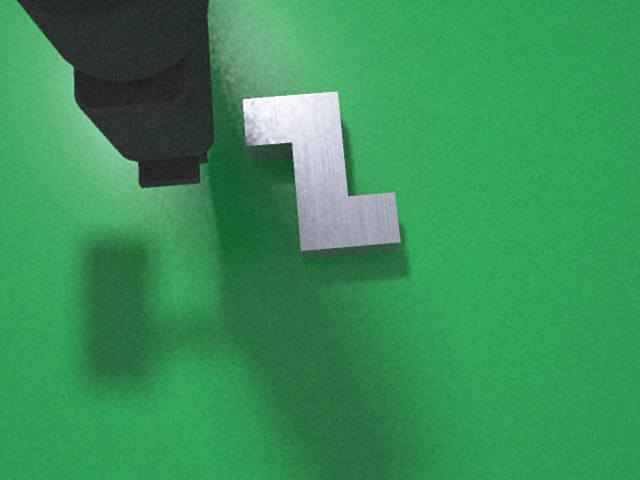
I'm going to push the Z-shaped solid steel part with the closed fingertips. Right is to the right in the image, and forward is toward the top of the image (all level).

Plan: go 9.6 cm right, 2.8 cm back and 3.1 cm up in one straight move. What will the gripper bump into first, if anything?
The Z-shaped solid steel part
